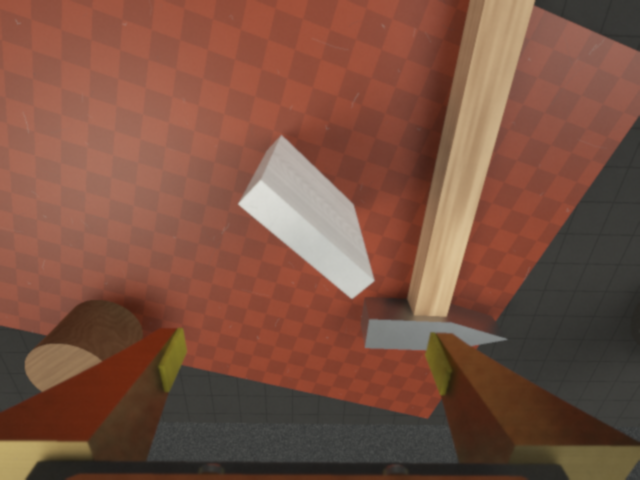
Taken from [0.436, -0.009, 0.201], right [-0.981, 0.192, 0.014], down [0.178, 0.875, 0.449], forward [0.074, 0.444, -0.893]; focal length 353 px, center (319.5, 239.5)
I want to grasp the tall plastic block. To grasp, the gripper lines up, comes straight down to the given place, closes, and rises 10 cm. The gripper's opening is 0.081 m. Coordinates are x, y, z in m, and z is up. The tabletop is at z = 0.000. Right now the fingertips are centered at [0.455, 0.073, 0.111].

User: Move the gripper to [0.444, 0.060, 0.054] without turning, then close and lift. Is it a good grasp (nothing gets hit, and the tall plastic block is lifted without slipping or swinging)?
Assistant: Yes.

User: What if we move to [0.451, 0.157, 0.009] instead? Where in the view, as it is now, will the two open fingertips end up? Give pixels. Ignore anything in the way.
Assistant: [282, 326] and [398, 328]

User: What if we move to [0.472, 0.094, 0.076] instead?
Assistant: [191, 325] and [370, 329]

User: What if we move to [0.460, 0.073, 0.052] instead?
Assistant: [216, 255] and [383, 259]

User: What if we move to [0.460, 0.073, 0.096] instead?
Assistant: [186, 313] and [403, 317]

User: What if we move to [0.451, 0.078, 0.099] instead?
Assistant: [211, 327] and [429, 331]

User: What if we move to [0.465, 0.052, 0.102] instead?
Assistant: [142, 279] and [385, 284]

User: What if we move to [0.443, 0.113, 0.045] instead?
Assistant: [273, 307] and [420, 310]

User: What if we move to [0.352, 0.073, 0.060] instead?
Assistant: [446, 221] and [627, 226]
